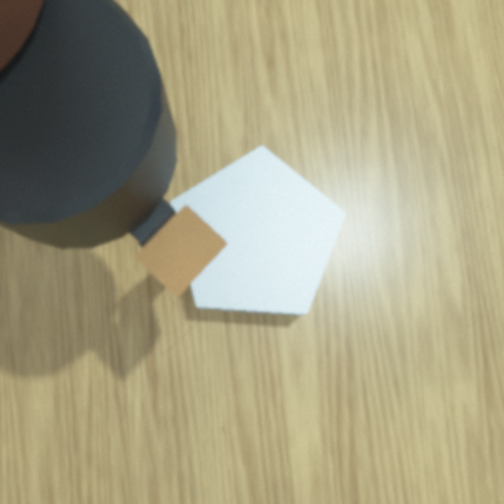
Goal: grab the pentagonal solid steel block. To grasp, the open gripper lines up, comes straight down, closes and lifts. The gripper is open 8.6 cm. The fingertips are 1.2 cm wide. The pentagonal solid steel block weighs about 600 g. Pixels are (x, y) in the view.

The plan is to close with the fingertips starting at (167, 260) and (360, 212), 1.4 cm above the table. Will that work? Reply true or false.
true
